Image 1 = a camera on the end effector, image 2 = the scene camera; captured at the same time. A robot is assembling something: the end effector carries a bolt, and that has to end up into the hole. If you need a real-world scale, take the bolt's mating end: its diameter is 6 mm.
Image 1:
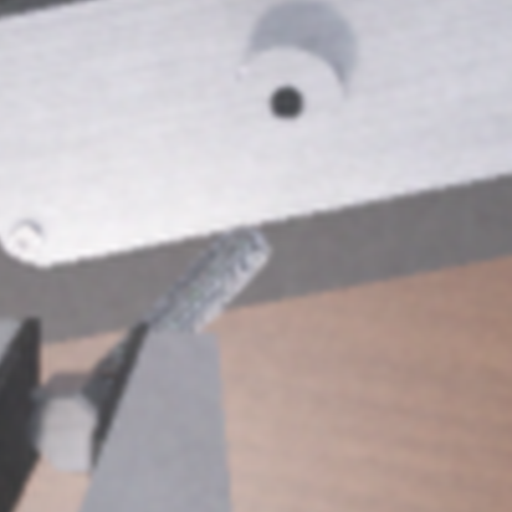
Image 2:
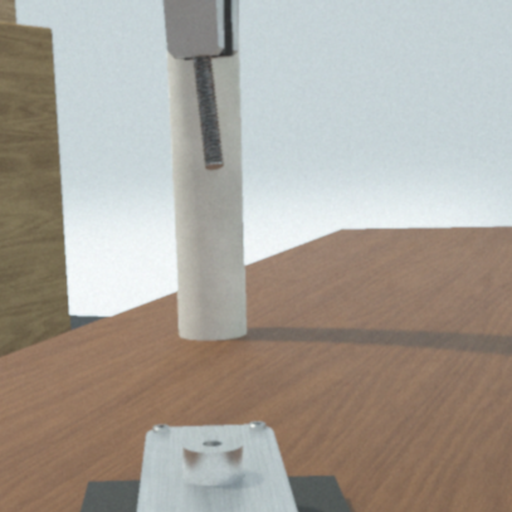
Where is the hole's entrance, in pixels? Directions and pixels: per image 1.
(287, 103)
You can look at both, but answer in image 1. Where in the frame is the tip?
(247, 244)
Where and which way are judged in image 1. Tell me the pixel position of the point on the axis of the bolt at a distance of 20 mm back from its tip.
(174, 320)
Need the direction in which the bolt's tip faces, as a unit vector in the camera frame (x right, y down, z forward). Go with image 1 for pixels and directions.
[0.35, -0.41, 0.84]
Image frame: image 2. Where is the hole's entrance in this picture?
(212, 443)
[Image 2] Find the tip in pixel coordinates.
(214, 167)
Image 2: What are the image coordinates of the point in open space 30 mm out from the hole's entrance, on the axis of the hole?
(209, 353)
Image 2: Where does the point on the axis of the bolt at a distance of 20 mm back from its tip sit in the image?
(207, 105)
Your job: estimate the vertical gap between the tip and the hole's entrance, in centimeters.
8.8
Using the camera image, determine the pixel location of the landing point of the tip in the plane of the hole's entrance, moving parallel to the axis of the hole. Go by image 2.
(223, 444)
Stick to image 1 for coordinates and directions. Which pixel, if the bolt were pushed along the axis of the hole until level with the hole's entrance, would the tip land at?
(289, 82)
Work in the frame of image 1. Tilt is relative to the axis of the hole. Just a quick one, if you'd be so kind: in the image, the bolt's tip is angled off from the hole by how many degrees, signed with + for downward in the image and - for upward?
-7.9°
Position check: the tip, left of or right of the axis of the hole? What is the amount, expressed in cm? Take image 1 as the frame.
0.0 cm
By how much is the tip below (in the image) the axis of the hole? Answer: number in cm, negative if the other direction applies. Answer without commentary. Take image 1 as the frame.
-0.4
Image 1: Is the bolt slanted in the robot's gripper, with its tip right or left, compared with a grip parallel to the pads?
Right
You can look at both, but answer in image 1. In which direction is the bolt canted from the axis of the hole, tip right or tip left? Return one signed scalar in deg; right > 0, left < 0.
19.4
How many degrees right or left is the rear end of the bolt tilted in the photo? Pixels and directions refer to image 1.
19.4° left.
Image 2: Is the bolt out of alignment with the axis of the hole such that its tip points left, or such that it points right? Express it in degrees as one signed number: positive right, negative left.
4.3
